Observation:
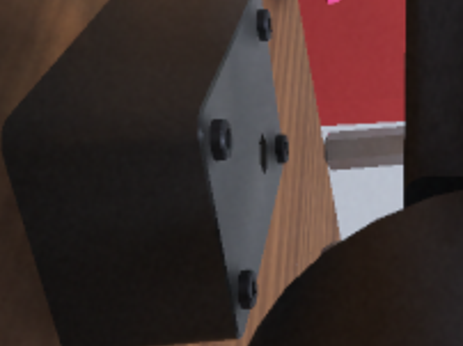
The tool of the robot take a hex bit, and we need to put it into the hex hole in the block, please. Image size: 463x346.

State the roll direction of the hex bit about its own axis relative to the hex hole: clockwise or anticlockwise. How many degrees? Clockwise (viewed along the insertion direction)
Can't tell exactly from this view: somewhere between 20° clockwise and 8° anticlockwise. A closer look or another angle would help.

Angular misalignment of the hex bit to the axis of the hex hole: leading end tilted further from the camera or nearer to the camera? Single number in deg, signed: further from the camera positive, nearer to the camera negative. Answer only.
8

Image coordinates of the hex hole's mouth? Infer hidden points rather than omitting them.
(263, 154)

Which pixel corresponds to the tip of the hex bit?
(328, 151)

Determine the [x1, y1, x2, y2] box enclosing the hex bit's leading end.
[323, 133, 332, 169]

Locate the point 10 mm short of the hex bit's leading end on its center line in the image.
(391, 146)

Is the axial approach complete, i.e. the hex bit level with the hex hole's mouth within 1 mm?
no

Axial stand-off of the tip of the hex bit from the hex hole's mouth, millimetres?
9.8 mm

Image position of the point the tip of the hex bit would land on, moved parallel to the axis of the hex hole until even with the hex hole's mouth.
(263, 155)

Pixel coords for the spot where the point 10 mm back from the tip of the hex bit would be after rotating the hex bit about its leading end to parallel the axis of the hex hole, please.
(392, 147)
